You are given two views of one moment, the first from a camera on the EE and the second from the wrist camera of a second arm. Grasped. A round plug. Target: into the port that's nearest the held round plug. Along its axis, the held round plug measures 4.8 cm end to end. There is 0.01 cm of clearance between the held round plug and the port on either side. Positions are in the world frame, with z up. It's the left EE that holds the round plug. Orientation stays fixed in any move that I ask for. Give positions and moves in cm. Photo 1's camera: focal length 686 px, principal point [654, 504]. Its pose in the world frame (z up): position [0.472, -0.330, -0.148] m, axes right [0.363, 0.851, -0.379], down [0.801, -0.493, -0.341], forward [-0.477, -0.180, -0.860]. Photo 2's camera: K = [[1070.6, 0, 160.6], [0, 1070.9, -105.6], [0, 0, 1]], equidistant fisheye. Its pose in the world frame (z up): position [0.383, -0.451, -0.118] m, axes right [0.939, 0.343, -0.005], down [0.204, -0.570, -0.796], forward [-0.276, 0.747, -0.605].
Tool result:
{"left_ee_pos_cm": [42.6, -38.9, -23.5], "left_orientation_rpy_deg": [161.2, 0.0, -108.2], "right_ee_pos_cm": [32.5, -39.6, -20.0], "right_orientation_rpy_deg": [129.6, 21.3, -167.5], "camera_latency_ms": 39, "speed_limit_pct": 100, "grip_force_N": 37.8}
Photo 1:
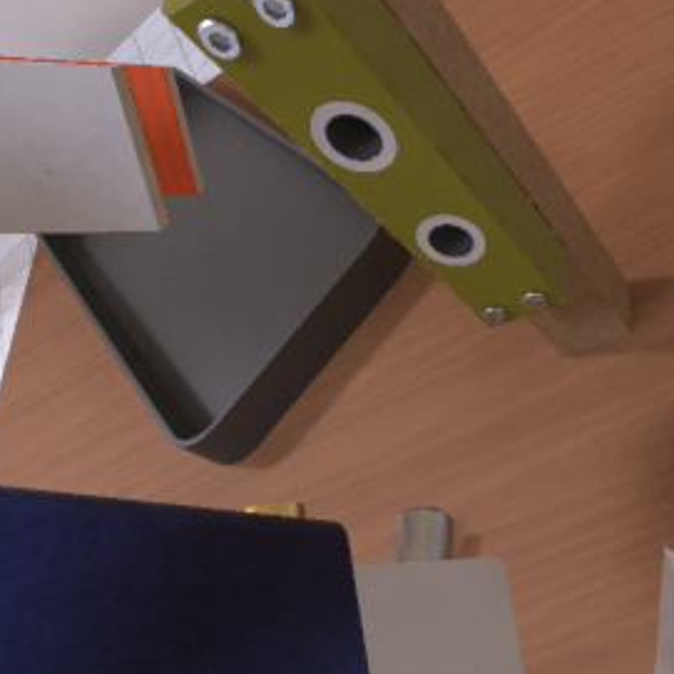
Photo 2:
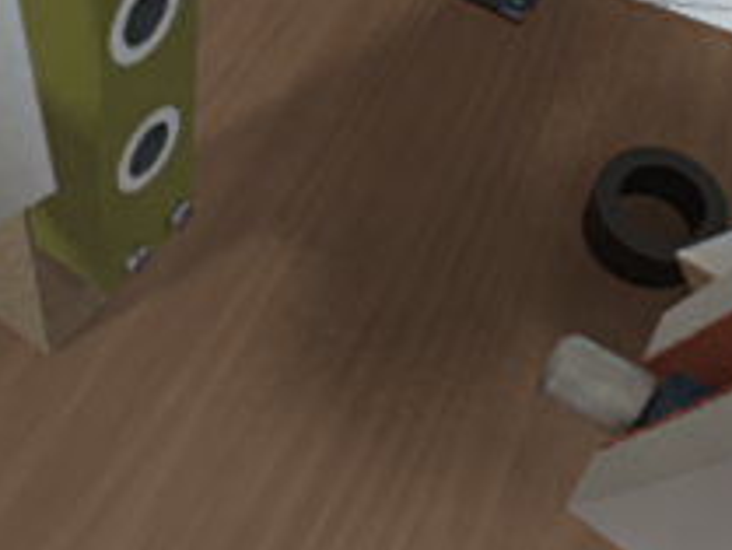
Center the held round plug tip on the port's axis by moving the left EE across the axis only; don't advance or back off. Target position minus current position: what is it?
[0.0, 0.0, -0.3]
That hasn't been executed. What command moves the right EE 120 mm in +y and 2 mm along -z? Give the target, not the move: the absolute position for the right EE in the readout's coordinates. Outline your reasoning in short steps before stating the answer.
Now at [32.5, -39.6, -20.0]
Move by [0.0, 12.0, -0.2]
x: 32.5 + 0.0 = 32.5
y: -39.6 + 12.0 = -27.6
z: -20.0 - 0.2 = -20.2
So: [32.5, -27.6, -20.2]
